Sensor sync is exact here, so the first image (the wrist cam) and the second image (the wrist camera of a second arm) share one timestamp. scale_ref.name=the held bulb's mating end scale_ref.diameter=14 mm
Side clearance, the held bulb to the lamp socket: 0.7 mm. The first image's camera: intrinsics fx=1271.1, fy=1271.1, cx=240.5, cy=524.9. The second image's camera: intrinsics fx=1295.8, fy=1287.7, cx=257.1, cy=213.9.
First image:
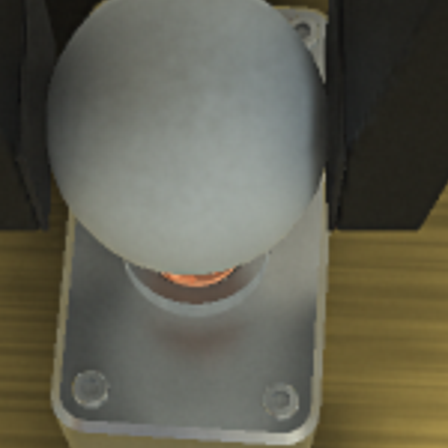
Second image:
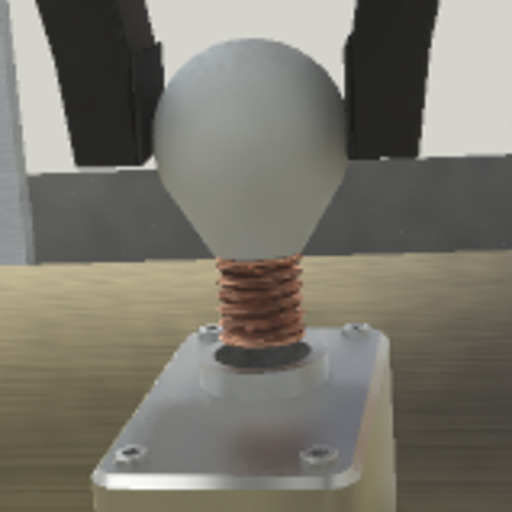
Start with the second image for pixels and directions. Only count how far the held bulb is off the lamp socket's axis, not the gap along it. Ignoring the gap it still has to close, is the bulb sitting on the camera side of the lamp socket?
No

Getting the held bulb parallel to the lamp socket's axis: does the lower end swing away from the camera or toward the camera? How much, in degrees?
away, 3°

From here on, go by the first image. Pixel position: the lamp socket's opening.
(195, 233)

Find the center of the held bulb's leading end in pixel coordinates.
(195, 238)

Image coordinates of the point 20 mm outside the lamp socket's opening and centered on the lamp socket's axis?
(192, 161)

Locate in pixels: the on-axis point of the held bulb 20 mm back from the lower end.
(191, 176)

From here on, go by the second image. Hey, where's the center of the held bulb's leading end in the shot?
(262, 338)

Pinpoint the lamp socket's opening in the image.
(262, 352)

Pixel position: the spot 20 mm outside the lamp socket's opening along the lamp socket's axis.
(254, 229)

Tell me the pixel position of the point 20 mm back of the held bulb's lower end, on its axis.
(256, 213)

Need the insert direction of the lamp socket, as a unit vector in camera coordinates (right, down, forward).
[0.07, 0.98, 0.21]

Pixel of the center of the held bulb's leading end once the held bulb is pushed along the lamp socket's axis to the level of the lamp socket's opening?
(263, 349)

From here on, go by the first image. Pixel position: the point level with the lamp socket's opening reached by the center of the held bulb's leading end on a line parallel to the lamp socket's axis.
(195, 244)
